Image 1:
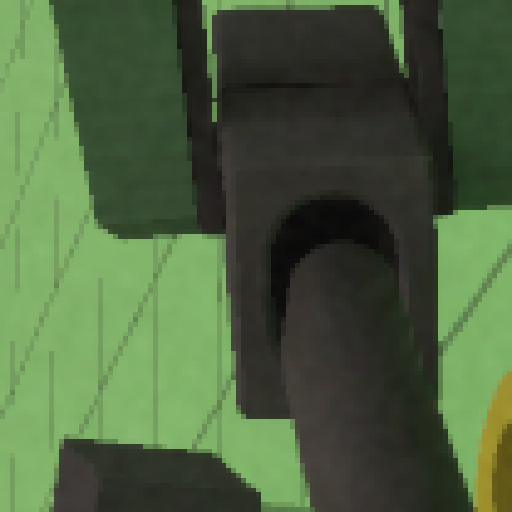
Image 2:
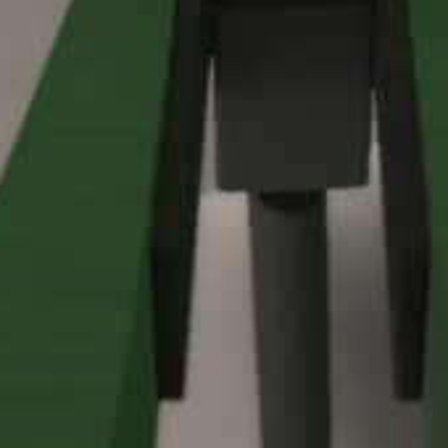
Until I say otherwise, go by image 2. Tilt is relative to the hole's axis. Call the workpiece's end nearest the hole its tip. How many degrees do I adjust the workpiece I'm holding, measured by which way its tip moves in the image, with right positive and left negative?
2°
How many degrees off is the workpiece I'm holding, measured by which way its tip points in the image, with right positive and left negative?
-2°
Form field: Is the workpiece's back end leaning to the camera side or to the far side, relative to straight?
The back end leans 2° to the far side.
